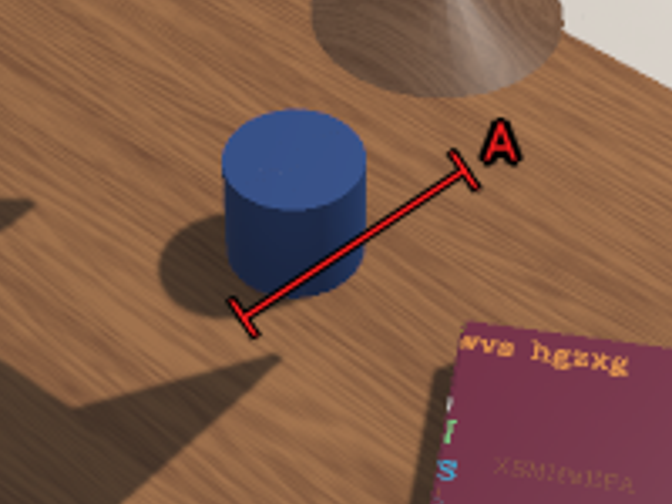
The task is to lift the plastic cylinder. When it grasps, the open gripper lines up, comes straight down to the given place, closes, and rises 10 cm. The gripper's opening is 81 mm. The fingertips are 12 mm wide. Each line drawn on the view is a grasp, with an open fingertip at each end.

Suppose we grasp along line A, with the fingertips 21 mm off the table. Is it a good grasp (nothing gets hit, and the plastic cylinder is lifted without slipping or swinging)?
No
